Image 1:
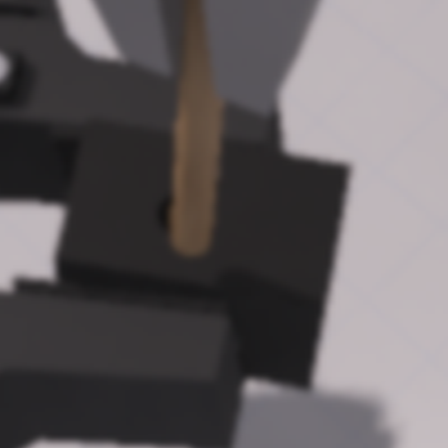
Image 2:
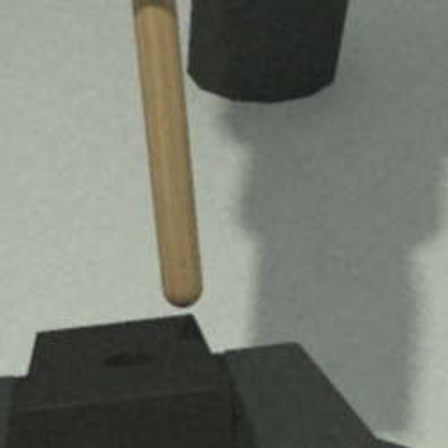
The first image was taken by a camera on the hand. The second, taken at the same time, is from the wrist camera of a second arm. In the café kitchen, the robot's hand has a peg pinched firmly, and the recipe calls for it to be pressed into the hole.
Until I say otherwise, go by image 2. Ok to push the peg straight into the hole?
No. Shift the peg 7 mm left and 3 mm towards the camera. Then push it straight in.
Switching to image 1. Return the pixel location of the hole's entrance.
[180, 214]
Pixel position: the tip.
[190, 246]
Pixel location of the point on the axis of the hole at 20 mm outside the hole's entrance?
[180, 120]
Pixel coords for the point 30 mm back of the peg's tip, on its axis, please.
[201, 98]
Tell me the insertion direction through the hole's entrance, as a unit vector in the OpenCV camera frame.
[-0.02, 0.32, 0.95]
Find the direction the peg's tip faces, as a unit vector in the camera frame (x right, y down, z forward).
[-0.06, 0.32, 0.95]
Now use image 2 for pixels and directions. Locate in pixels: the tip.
[184, 307]
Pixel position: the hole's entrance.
[130, 359]
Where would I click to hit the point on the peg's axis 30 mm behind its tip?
[155, 19]
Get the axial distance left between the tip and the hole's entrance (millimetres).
5 mm
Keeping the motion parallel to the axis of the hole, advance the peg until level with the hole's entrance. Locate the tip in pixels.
[188, 346]
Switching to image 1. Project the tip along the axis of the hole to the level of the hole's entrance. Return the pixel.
[190, 265]
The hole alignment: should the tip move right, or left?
Left
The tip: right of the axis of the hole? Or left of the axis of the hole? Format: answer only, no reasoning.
Right
